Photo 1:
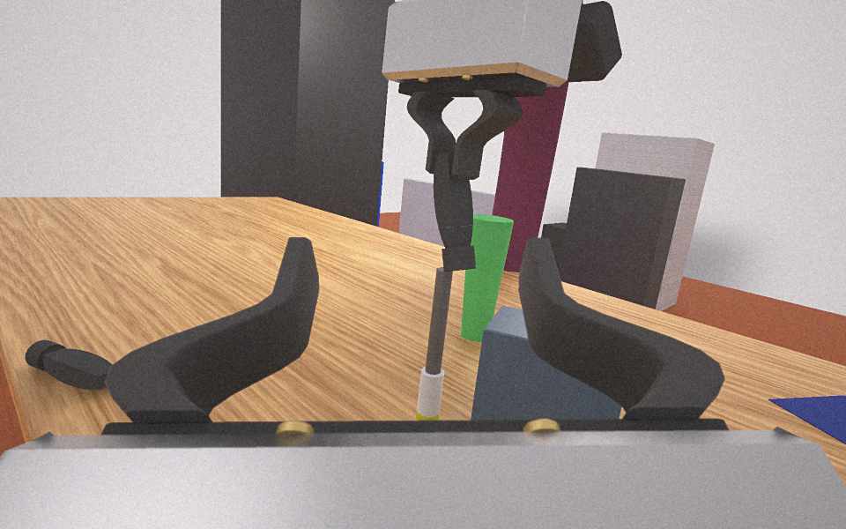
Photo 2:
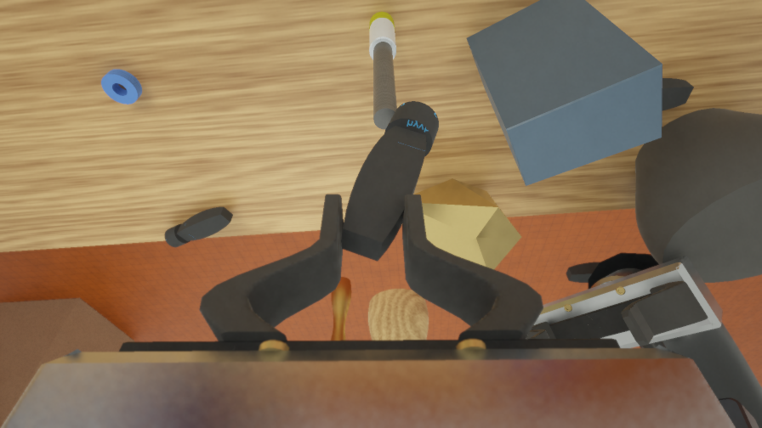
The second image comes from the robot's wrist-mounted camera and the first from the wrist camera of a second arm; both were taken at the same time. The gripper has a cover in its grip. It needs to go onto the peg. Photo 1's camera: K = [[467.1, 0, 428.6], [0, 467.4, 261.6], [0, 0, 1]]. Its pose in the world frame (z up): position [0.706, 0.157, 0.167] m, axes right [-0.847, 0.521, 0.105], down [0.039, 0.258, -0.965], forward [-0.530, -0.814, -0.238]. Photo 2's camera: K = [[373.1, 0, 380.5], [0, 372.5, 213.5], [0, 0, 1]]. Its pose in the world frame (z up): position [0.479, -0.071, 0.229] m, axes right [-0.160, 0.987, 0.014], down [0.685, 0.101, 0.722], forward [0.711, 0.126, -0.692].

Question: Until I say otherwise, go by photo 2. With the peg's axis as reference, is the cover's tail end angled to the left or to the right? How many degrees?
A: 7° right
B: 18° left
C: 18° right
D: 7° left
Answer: B
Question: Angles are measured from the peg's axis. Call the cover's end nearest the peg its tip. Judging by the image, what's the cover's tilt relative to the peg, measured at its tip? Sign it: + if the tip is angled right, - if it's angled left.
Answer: 18°
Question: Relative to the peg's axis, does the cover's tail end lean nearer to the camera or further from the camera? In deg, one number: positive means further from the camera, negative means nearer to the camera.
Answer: -2
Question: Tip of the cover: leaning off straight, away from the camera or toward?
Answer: Away
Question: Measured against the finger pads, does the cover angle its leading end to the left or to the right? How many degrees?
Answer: right, 18°
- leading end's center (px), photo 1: (460, 269)
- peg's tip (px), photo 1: (444, 269)
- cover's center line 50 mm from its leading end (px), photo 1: (450, 180)
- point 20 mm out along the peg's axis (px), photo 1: (448, 235)
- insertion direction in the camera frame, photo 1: [-0.11, 0.97, 0.24]
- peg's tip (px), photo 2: (385, 119)
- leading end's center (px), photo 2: (416, 122)
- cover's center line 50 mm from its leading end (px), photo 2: (376, 210)
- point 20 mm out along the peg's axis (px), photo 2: (387, 149)
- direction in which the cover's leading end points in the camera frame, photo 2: [0.30, -0.69, 0.66]
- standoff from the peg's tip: 2.9 mm
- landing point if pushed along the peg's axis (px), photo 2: (415, 118)
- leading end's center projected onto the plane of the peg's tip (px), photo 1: (459, 274)
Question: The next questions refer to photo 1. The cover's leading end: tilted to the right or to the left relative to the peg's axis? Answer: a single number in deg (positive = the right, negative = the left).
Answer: 13
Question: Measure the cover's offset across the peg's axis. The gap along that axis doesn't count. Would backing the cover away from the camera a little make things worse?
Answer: No
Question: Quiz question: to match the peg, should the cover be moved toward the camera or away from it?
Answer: Away from it
